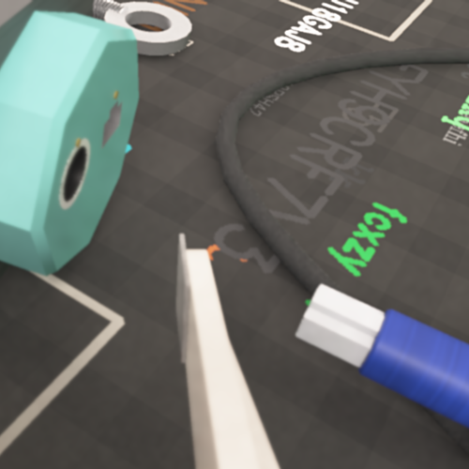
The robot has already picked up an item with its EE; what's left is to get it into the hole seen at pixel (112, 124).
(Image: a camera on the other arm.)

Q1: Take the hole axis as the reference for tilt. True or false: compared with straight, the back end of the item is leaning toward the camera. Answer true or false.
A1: true
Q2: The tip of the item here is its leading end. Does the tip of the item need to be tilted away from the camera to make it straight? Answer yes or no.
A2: no
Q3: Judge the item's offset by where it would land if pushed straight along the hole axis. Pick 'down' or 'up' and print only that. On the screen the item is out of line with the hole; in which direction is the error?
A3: down
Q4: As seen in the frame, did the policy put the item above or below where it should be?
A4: Below
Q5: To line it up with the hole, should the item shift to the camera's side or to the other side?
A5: the other side
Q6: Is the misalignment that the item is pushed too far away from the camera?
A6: No
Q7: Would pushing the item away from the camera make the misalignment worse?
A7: No
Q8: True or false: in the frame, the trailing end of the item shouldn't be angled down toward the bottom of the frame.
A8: True
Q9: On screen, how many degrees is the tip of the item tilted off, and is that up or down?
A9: 6°, up
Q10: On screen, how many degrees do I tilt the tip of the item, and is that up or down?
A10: 6°, down
